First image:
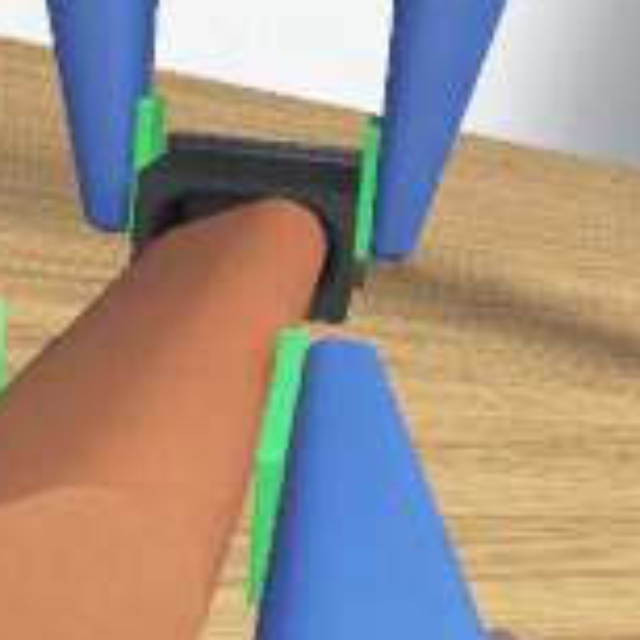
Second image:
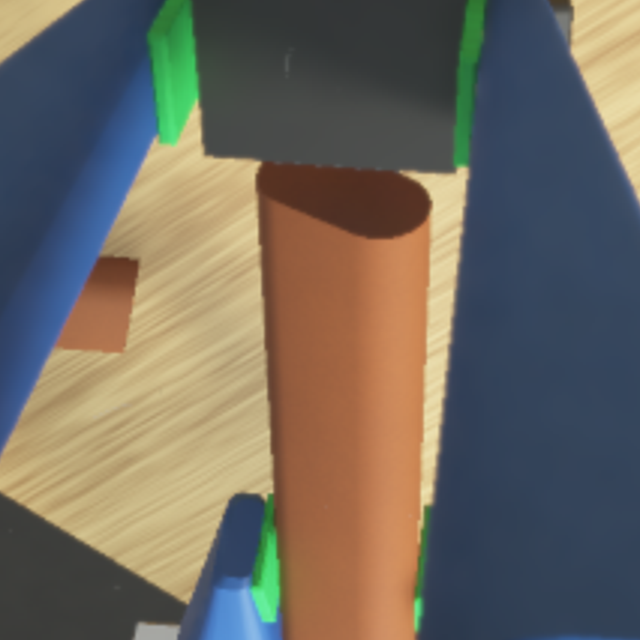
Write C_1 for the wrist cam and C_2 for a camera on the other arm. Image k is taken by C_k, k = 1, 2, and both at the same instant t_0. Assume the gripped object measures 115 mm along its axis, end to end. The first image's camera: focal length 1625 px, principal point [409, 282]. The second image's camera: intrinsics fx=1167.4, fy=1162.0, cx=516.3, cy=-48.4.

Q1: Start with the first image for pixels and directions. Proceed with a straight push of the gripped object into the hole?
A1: Not yet. Twist the gripped object 25° clockwise, as seen from its tail end. Then guide it straight in.
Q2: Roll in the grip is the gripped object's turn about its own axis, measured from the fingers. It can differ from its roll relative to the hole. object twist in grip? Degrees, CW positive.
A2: -25°
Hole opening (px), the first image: [241, 249]
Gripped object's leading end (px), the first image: [232, 261]
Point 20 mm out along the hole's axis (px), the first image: [223, 276]
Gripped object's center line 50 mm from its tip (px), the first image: [172, 352]
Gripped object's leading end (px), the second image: [343, 188]
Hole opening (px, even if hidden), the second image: [342, 121]
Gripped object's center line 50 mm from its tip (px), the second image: [345, 459]
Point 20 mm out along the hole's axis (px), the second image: [343, 248]
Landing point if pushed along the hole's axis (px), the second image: [342, 122]
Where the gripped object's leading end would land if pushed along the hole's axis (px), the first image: [241, 248]
